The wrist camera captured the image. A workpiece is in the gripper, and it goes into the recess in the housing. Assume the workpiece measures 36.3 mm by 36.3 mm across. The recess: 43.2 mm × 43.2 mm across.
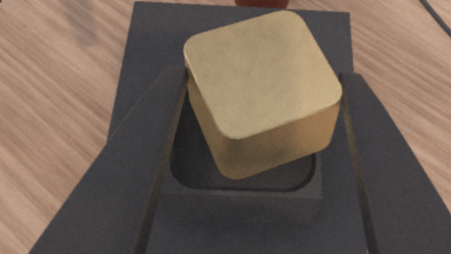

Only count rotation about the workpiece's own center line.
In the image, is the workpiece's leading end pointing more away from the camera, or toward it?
Away
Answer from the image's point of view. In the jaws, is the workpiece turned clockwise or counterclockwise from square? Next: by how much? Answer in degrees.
24.2° counterclockwise
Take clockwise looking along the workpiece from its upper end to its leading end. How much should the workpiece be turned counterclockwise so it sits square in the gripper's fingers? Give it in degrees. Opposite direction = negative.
-24.2
